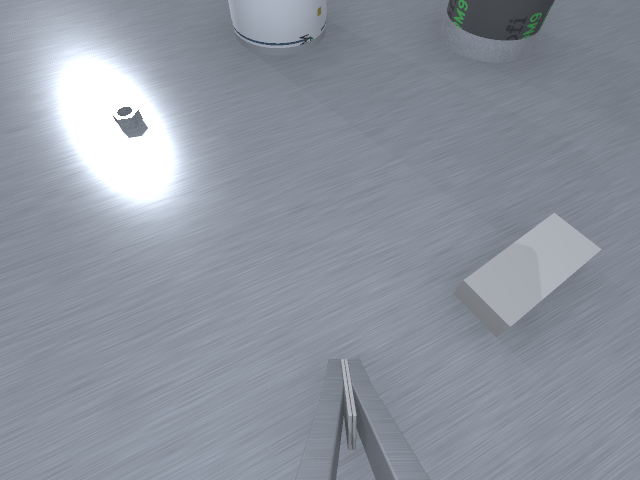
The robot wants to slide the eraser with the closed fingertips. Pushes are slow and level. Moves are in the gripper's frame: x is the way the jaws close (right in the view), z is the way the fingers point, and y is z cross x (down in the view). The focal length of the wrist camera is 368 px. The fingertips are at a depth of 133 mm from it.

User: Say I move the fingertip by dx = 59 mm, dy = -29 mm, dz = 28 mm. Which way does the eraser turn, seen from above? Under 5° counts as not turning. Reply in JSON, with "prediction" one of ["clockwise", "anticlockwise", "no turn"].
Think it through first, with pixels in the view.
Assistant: The push goes from [344, 373] to [479, 272].
In the view, it goes mostly right.
The center of mass is at [526, 271].
The push's line passes above the center of mass.
Pushing right, above the center of mass, turns it clockwise.
Answer: {"prediction": "clockwise"}
